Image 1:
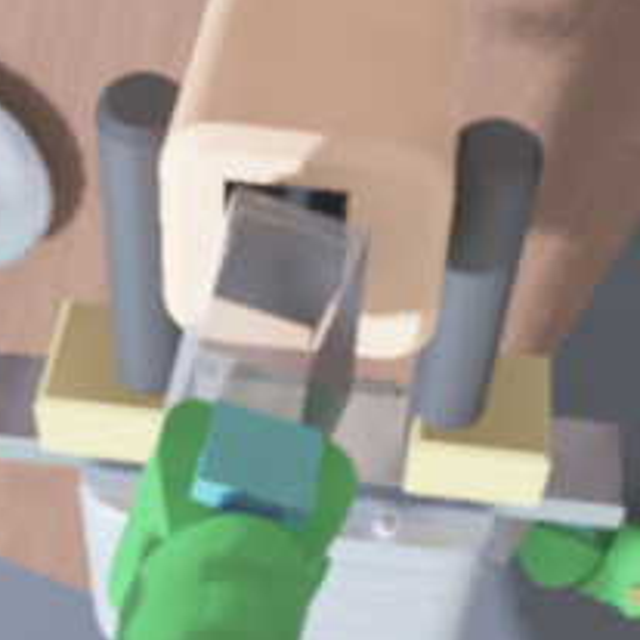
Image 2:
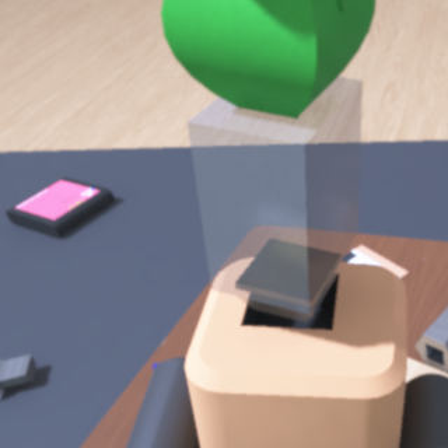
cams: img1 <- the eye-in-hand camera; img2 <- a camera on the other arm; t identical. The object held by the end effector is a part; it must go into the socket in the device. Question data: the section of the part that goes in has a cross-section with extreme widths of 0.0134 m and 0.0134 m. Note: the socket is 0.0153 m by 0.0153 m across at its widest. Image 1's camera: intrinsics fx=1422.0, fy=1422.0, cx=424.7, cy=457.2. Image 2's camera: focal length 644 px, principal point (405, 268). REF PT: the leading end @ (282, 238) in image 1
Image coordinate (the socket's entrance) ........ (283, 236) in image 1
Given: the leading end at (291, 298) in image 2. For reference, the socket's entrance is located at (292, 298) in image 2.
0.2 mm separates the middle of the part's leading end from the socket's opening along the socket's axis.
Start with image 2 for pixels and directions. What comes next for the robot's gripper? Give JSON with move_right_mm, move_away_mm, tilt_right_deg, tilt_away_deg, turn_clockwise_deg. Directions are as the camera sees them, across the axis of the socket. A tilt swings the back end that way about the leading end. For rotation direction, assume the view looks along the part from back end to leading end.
{"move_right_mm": 0.2, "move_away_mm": 0.3, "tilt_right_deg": 0, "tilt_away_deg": 0, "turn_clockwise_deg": -16}
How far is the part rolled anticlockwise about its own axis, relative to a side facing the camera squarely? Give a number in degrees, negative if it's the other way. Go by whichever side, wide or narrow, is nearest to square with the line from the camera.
-25
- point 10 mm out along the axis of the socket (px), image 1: (274, 286)
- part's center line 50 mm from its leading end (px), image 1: (226, 539)
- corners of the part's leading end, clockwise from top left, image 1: (256, 196), (331, 222), (307, 279), (234, 255)
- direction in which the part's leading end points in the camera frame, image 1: [0.04, -0.70, 0.71]
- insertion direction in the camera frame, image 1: [0.04, -0.70, 0.71]
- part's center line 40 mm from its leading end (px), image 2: (281, 78)
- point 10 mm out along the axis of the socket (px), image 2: (290, 252)
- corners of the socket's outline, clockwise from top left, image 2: (256, 269), (339, 273), (332, 330), (240, 326)
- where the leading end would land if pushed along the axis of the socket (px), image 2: (291, 299)
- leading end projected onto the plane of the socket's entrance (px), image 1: (282, 238)
